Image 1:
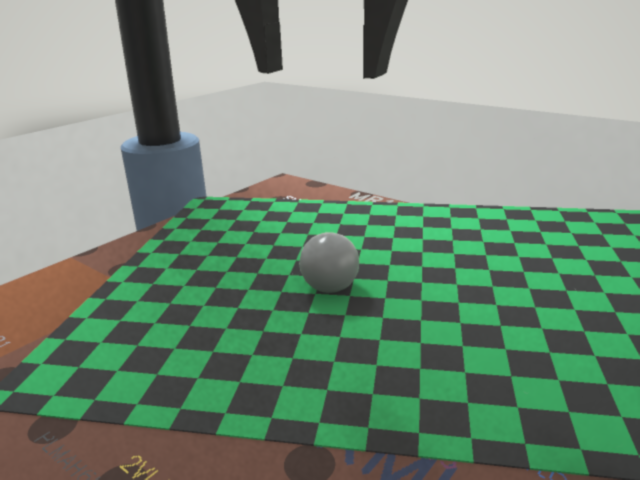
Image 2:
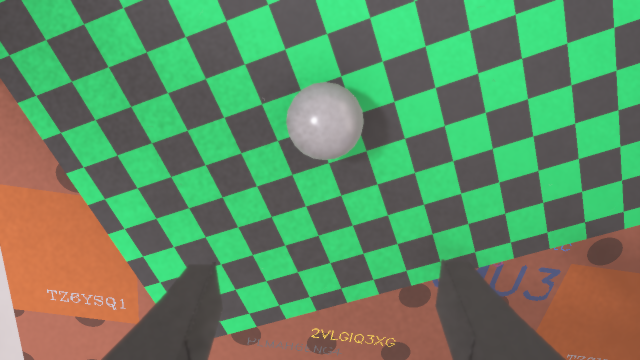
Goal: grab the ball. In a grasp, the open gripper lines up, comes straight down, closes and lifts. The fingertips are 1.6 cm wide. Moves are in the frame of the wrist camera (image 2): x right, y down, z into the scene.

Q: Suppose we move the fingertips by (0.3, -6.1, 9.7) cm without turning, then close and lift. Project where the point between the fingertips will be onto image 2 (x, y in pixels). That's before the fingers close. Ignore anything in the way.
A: (330, 112)

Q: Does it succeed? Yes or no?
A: Yes
